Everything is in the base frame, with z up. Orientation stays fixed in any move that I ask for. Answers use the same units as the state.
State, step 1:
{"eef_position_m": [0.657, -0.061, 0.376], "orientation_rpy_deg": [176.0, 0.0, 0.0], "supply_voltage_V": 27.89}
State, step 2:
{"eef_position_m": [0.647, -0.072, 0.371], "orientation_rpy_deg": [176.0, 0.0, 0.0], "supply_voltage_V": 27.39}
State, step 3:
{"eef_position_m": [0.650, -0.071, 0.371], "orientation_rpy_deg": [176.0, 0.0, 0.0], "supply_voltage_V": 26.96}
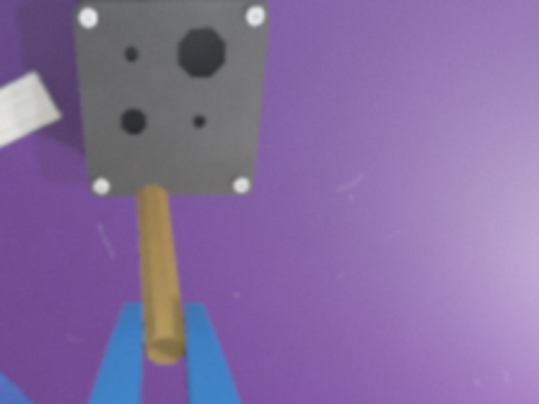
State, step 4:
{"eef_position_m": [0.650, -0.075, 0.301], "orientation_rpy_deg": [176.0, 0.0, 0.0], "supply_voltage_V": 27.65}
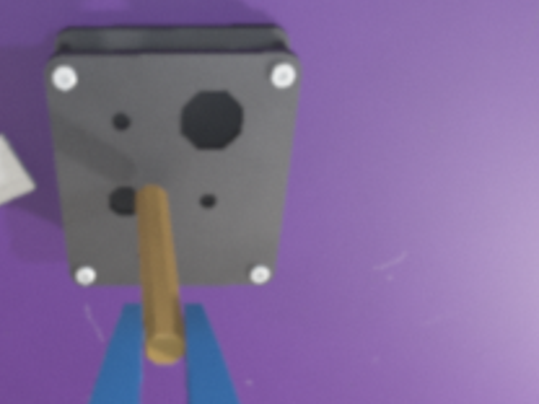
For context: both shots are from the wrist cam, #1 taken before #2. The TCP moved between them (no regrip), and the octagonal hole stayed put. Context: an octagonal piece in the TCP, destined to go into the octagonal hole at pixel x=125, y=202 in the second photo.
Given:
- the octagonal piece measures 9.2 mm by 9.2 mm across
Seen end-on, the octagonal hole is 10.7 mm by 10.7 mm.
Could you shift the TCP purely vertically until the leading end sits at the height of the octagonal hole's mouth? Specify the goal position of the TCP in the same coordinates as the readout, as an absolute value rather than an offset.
[0.650, -0.075, 0.294]

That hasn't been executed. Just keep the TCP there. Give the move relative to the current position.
[0.000, 0.000, 0.000]

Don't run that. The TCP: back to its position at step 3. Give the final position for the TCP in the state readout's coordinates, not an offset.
[0.650, -0.071, 0.371]
